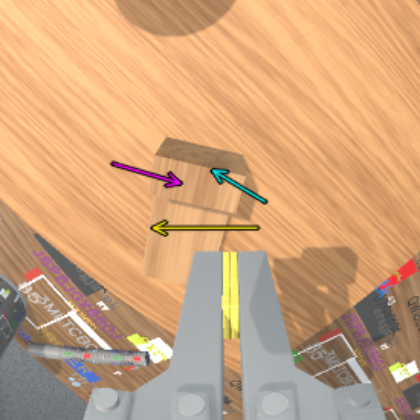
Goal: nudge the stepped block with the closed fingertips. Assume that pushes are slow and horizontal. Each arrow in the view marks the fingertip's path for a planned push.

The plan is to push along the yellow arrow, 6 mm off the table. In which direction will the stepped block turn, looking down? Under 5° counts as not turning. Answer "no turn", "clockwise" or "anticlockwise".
clockwise

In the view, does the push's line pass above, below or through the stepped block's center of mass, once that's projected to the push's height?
Below it

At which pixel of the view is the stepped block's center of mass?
(191, 203)

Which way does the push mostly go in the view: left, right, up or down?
left
